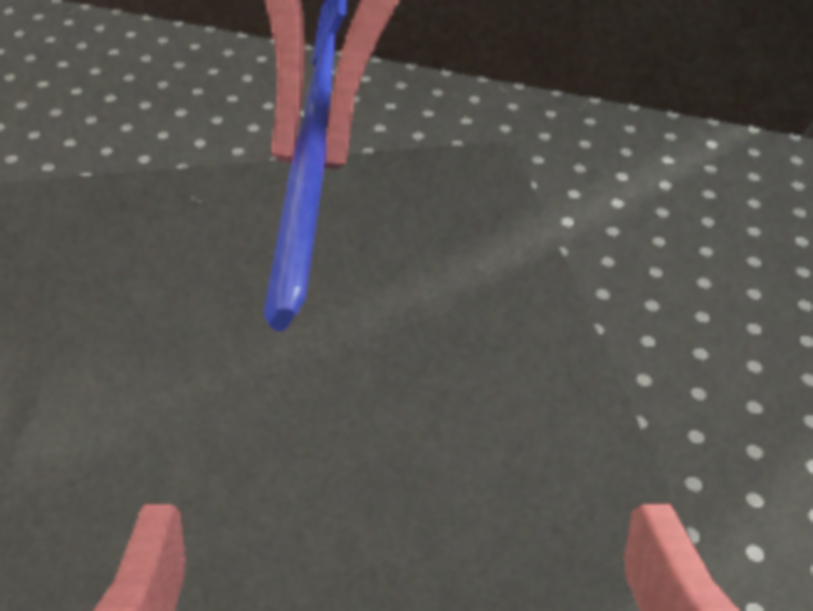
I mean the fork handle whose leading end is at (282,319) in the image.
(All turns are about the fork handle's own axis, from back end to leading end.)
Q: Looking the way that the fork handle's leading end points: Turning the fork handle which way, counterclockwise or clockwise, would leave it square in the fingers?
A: Clockwise
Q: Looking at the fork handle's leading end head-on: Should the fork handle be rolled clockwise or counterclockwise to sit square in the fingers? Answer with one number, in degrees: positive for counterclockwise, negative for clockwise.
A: +18
